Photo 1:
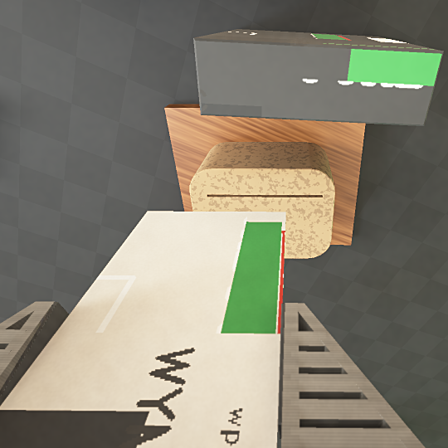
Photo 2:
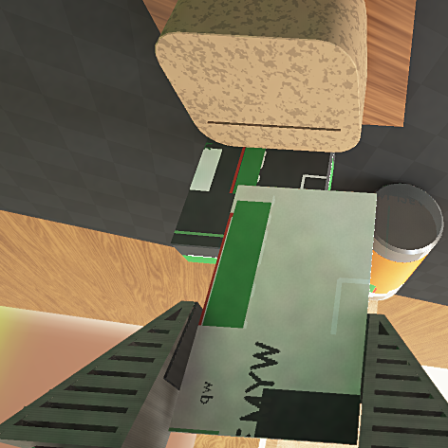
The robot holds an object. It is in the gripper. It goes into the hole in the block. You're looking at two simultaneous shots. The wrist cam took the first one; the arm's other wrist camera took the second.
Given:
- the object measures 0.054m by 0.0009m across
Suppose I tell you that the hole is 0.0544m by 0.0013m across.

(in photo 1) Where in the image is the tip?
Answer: (216, 212)
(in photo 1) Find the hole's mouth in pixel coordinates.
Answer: (264, 196)
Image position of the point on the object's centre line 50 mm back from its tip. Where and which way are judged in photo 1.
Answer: (175, 316)
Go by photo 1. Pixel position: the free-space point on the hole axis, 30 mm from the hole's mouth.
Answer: (258, 233)
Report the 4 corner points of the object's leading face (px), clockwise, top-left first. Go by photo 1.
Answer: (151, 210), (282, 211), (282, 213), (151, 212)
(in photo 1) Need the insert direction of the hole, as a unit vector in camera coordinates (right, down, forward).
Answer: [0.01, -0.50, 0.87]
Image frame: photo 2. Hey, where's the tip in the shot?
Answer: (307, 189)
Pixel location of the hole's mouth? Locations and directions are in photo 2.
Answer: (273, 126)
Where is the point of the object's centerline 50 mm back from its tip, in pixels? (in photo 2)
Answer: (284, 315)
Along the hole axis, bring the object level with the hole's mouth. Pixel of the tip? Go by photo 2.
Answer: (316, 140)
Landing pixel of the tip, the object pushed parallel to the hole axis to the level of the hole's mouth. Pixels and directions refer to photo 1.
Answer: (228, 183)
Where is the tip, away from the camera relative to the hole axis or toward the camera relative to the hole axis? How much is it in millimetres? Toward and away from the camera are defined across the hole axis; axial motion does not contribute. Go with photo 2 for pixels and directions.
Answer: Away, 0.9 mm
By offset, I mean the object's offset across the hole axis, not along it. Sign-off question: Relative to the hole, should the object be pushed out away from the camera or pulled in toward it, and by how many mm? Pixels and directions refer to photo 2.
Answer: In toward the camera, 0.9 mm
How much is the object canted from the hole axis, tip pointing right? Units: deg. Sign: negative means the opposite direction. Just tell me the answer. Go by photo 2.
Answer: 0
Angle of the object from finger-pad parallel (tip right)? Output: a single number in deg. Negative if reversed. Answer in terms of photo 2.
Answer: 0
